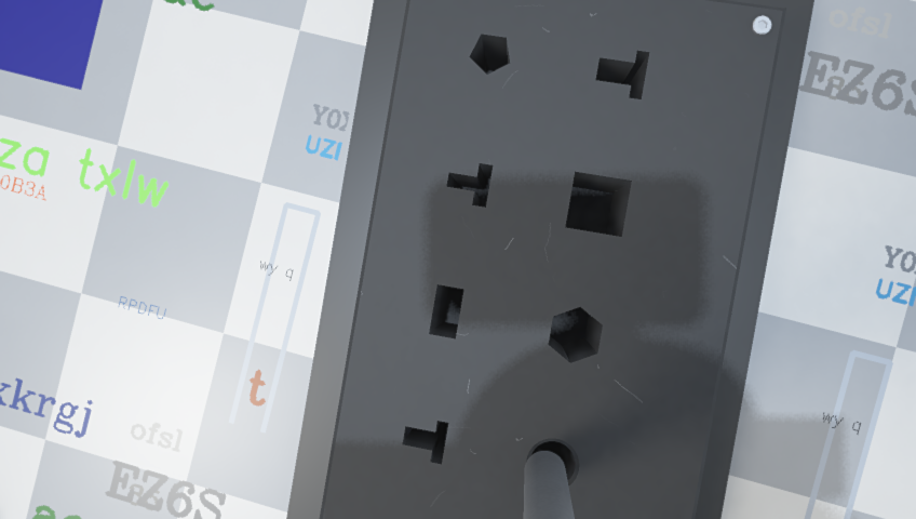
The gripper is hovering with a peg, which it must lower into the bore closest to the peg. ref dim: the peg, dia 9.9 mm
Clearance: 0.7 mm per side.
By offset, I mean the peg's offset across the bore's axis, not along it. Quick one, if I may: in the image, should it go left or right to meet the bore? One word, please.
right

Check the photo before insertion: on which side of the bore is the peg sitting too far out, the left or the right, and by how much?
The left, 2 mm

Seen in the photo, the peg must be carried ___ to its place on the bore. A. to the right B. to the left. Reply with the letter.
A
